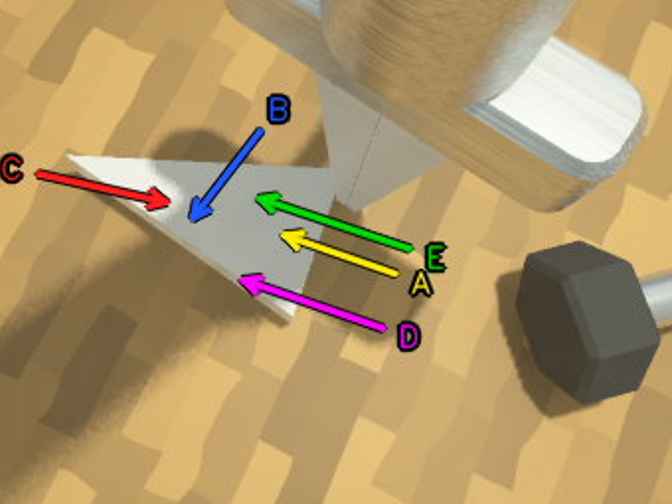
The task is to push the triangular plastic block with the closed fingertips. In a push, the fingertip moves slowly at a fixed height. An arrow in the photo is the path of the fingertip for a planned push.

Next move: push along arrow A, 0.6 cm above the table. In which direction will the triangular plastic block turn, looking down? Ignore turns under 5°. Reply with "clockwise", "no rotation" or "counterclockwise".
no rotation
